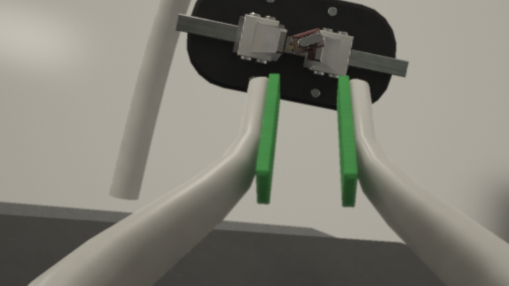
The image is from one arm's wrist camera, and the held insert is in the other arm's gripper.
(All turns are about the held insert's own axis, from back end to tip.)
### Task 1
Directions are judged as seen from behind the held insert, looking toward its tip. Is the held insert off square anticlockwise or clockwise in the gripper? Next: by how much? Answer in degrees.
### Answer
29 degrees clockwise

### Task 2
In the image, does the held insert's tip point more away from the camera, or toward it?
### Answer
toward

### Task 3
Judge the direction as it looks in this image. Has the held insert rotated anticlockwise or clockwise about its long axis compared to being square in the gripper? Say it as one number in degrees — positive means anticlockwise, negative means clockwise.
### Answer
29
